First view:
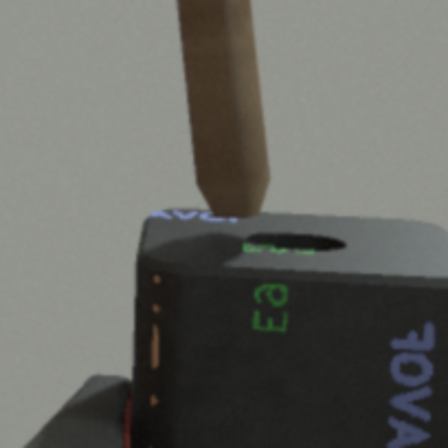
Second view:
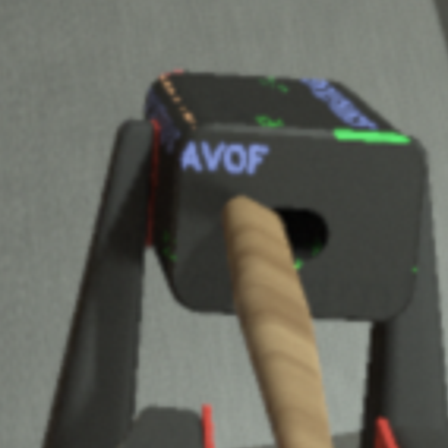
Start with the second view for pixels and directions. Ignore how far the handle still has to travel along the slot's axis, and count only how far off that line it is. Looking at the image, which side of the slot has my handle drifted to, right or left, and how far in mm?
Left, 6.5 mm
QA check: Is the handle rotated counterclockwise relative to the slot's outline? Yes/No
No
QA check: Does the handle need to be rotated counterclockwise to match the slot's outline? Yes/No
Yes
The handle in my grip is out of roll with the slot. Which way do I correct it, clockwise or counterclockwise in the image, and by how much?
Counterclockwise, by 25.1°.
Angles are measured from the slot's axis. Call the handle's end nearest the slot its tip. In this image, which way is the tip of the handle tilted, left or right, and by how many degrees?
Right, 7.7 degrees
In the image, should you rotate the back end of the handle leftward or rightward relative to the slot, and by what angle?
Rightward, 7.7°
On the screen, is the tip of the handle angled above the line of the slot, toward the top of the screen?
No
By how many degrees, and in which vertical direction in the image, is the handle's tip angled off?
4.3° down
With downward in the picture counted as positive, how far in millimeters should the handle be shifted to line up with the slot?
+3.2 mm
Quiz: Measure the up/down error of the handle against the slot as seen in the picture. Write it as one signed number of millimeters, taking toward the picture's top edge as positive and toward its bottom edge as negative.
+3.2 mm
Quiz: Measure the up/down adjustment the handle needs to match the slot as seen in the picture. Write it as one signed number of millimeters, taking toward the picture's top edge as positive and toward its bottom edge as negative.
-3.2 mm
